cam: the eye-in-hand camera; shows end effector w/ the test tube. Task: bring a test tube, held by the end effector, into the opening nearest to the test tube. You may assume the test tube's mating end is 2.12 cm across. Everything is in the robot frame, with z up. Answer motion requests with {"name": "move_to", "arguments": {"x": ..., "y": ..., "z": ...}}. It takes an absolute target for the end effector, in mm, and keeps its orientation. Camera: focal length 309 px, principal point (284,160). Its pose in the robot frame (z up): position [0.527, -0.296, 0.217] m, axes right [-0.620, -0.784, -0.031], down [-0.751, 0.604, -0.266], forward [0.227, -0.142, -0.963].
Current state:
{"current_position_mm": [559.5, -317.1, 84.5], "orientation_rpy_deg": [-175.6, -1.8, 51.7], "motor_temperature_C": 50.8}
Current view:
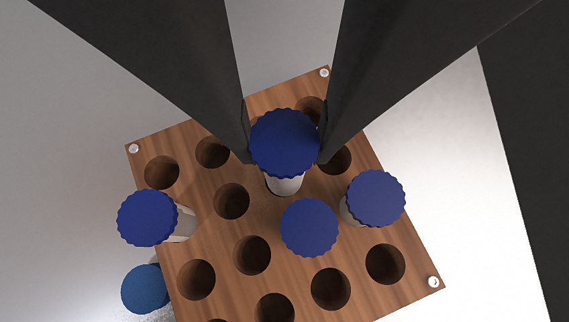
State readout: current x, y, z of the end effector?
[559.5, -317.1, 84.5]

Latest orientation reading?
[-175.6, -1.8, 51.7]

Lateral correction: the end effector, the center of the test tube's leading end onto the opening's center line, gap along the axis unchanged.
{"name": "move_to", "arguments": {"x": 560.1, "y": -316.5, "z": 84.5}}
